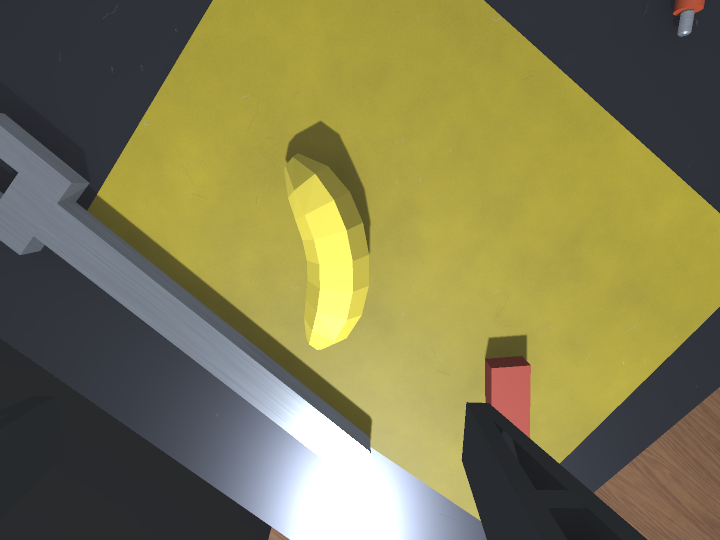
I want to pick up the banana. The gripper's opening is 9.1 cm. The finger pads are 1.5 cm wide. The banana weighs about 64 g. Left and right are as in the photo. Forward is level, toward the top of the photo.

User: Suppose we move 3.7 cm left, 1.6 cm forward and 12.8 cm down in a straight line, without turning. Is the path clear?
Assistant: No
